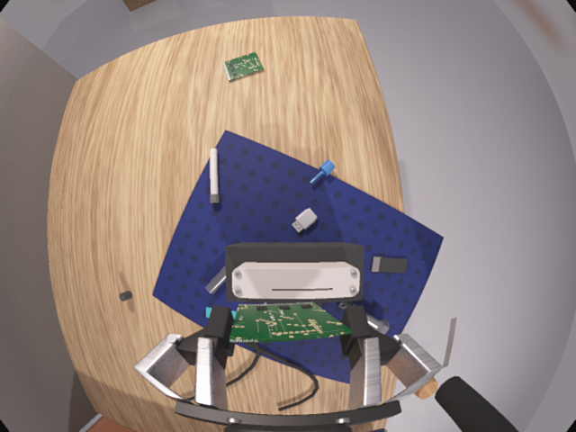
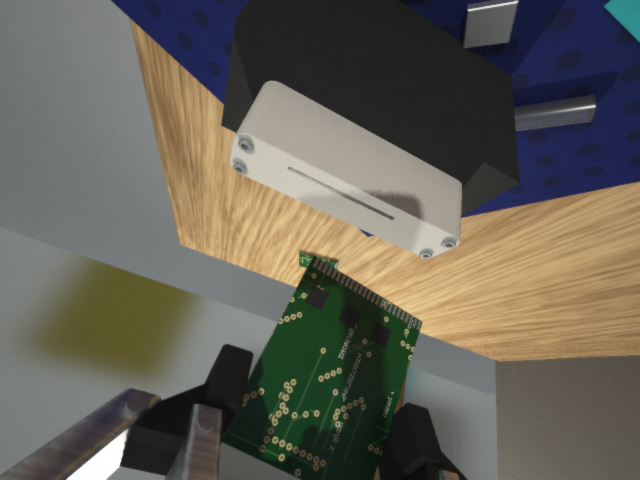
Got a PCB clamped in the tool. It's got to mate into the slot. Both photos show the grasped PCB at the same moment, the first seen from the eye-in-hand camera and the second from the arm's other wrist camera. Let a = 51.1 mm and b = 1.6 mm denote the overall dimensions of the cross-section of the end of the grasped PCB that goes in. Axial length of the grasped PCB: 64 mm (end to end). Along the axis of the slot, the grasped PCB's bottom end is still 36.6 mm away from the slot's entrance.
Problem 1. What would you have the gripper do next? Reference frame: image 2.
Swing the PCB's rear end 11° to the right and 2° nearer to the camera, pivoting on its leading end. Shift the PCB 18.9 mm to the left and 7.1 mm nearer to the camera. Then slide it straight in.
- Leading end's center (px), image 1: (276, 304)
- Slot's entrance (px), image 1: (302, 290)
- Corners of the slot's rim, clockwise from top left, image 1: (272, 289), (332, 288), (332, 290), (272, 291)
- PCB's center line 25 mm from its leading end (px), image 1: (281, 314)
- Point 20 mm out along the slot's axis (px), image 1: (304, 297)
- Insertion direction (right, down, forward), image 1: [0.00, 0.07, 1.00]
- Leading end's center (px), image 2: (369, 289)
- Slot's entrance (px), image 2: (343, 194)
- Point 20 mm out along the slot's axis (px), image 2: (332, 233)
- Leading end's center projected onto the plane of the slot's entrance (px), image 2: (383, 213)
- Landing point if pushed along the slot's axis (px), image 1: (278, 290)
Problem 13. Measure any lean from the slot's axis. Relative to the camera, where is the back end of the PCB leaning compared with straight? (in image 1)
Toward the camera
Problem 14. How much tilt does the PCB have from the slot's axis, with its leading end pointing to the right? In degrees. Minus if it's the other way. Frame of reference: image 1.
-9
